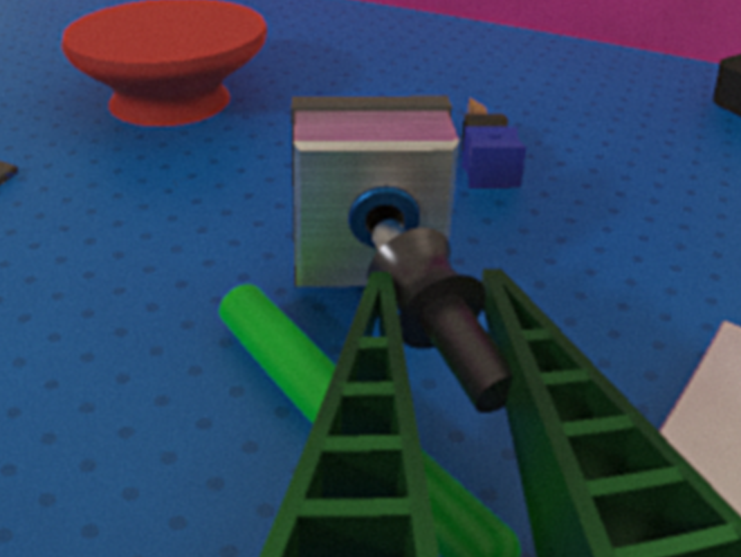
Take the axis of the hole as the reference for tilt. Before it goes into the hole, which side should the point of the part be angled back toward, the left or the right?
It should be angled back toward the right.
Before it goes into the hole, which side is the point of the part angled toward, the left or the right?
It's angled toward the left.
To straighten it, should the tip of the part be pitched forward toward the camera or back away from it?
The tip should be pitched back away from the camera.
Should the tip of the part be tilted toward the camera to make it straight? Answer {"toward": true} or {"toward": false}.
{"toward": false}
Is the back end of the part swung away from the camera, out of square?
Yes
